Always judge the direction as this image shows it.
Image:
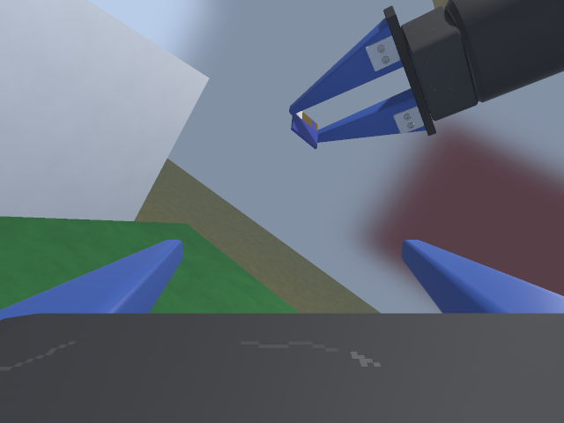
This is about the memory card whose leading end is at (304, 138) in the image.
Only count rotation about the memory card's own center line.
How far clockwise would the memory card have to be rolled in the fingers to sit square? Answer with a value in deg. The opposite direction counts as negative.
+19

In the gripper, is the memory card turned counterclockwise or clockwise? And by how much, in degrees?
Counterclockwise, 19 deg
